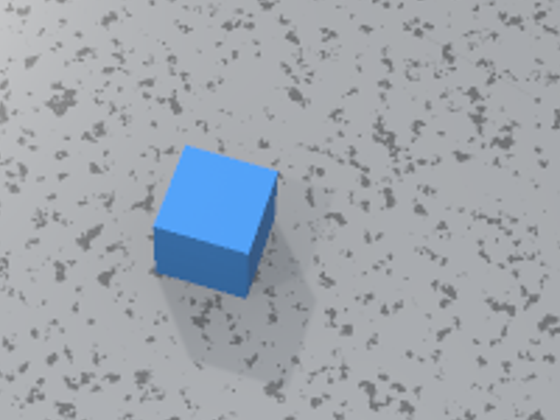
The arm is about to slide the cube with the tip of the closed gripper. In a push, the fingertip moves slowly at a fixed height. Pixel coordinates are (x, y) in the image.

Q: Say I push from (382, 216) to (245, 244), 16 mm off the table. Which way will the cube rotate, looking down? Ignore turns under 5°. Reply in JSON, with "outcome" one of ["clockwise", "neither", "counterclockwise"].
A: {"outcome": "clockwise"}

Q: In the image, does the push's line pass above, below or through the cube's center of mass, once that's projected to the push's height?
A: Below it

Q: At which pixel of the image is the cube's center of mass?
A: (216, 222)
